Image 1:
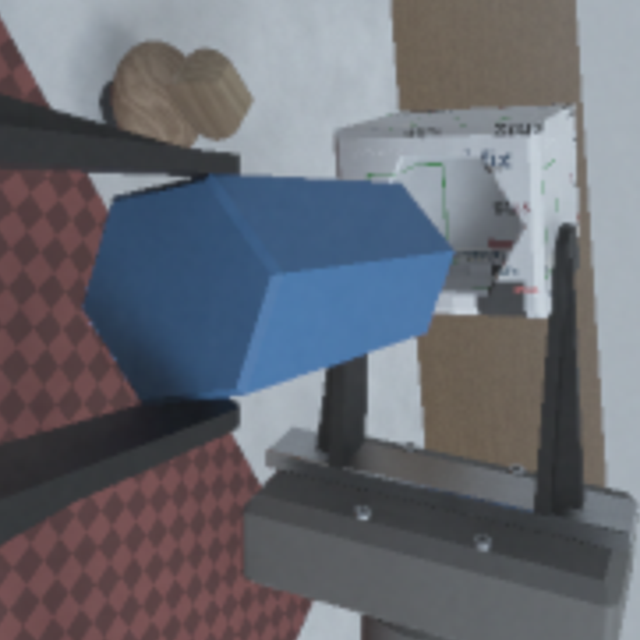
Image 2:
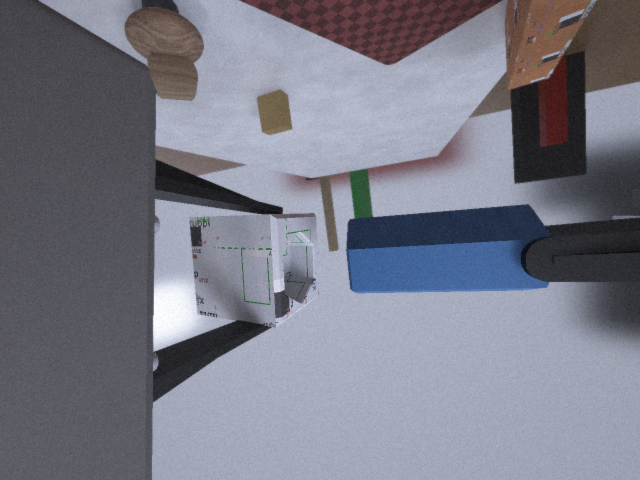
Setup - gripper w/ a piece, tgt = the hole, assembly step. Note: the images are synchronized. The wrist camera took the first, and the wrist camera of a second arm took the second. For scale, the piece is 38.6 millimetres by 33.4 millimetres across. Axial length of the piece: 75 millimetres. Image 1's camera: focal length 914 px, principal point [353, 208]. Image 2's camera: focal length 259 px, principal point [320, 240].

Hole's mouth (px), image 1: [444, 225]
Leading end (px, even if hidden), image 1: [376, 263]
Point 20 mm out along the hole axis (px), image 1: [419, 243]
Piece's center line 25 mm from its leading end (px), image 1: [325, 271]
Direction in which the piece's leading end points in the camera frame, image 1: [0.44, 0.00, 0.90]
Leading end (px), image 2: [351, 257]
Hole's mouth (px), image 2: [301, 267]
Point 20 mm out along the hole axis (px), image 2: [335, 269]
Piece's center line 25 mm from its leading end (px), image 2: [404, 255]
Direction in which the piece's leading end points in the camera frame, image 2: [-0.97, 0.06, 0.23]
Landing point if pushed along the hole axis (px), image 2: [298, 255]
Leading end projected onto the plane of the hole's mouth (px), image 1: [418, 235]

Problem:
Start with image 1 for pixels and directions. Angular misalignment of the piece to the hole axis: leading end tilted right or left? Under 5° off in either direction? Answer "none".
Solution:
none

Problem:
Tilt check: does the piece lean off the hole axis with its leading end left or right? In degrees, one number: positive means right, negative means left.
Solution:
+4

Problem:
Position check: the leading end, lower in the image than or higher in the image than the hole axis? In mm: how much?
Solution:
Lower, 3.2 mm

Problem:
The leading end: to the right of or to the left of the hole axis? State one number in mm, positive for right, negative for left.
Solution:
-6.8

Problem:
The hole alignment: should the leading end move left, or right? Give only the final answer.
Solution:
Right

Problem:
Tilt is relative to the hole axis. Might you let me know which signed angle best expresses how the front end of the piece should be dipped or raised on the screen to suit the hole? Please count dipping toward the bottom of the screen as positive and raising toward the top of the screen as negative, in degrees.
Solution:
-10°

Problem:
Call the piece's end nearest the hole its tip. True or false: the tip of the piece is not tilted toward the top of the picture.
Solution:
True

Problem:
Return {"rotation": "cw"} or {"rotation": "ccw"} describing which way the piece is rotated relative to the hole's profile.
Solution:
{"rotation": "ccw"}

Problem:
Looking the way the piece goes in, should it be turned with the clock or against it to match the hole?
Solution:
With it

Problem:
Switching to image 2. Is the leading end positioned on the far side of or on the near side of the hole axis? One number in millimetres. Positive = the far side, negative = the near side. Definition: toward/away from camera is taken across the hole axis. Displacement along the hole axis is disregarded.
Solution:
-4.1

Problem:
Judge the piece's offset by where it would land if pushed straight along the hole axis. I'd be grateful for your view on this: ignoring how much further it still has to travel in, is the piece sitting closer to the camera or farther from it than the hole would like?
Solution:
closer

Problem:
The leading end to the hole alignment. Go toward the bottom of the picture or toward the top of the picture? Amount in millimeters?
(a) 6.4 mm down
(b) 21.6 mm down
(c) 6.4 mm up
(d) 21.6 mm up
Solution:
a

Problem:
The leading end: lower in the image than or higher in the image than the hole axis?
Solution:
Higher

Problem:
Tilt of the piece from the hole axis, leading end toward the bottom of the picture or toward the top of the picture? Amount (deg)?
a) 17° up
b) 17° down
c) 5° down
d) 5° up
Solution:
c

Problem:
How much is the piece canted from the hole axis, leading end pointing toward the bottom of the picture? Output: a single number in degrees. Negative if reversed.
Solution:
+5
